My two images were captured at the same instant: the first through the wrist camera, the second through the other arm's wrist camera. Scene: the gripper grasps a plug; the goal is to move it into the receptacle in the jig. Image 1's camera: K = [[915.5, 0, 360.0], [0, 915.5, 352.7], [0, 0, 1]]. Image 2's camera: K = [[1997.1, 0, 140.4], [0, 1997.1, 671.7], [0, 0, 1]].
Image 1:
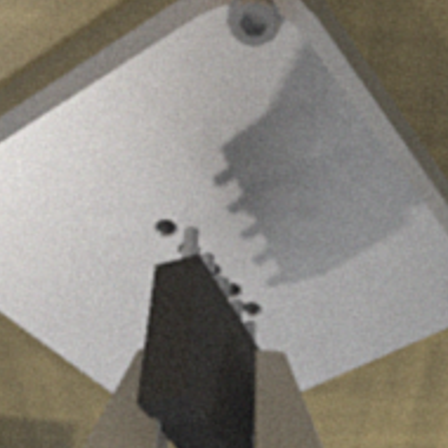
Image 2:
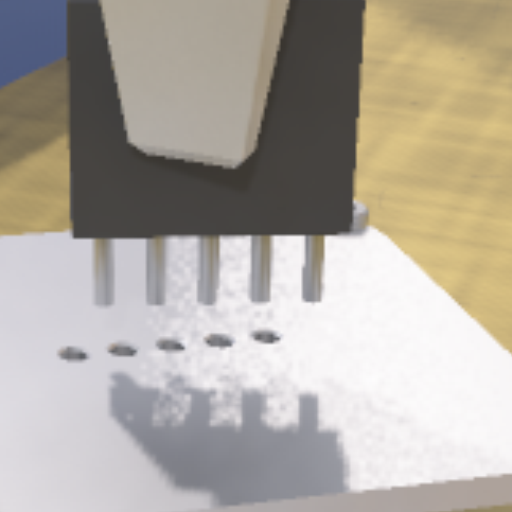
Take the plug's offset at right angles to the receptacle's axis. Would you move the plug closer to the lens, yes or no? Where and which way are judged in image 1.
No
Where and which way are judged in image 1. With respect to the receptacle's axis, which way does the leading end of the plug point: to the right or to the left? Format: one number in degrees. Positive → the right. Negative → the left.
1
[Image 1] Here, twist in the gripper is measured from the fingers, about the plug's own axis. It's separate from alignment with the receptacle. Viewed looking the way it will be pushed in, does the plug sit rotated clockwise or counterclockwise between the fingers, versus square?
counterclockwise
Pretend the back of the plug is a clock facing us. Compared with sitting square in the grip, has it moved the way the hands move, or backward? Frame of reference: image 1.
It has moved backward, 23°.
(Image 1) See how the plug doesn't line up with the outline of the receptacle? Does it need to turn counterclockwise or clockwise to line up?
counterclockwise
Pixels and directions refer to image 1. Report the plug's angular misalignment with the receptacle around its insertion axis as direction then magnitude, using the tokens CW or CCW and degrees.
CW 14
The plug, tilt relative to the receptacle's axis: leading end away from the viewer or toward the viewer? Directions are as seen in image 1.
Toward
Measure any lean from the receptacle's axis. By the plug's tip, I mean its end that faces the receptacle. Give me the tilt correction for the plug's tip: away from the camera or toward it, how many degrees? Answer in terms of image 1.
Away from the camera, 3°
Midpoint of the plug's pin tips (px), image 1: (222, 281)
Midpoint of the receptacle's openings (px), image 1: (211, 270)
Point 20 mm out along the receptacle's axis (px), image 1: (204, 374)
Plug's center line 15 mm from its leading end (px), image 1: (216, 364)
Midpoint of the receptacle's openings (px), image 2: (171, 344)
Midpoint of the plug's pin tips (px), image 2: (207, 301)
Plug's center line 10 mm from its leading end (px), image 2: (210, 201)
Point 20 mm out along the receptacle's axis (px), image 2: (181, 150)
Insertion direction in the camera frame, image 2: [-0.04, 0.83, 0.56]
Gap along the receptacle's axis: 6.2 mm
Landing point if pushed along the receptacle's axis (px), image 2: (204, 359)
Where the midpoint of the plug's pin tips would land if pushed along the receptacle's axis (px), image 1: (224, 251)
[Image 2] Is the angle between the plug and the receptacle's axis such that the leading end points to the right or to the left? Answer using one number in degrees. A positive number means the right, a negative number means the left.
2
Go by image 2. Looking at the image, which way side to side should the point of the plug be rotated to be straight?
Left
